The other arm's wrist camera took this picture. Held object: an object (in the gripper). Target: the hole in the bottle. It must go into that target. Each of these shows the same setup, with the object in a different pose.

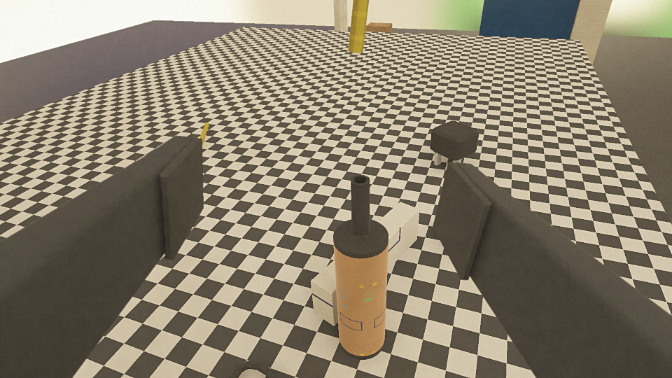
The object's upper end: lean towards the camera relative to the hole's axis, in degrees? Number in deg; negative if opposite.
-1.3

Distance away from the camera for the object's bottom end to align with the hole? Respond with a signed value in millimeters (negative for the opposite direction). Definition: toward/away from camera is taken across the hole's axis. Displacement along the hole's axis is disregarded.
0.2
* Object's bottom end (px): (355, 51)

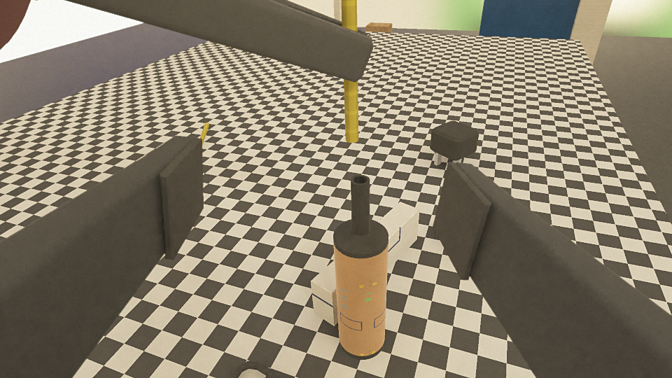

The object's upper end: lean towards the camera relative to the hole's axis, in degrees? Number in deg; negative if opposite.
0.0

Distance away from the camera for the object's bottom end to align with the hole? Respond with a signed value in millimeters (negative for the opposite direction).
-0.1
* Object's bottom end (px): (352, 140)

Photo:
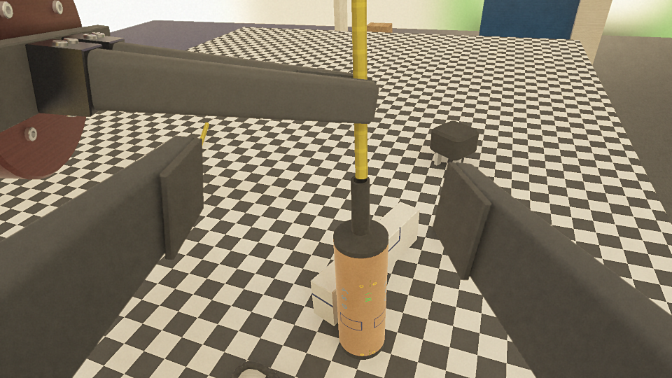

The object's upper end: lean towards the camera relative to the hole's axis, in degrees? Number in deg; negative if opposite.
-5.4

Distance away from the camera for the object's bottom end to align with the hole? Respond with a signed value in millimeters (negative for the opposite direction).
1.4
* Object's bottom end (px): (361, 176)

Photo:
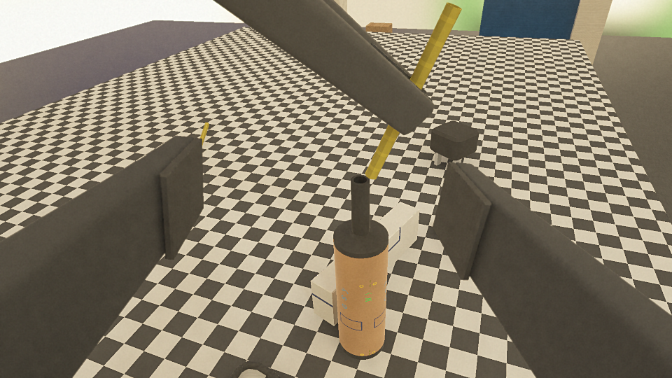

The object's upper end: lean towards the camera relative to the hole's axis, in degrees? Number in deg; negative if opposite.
3.8

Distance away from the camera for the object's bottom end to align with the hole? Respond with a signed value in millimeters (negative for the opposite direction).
2.7
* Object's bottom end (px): (370, 175)
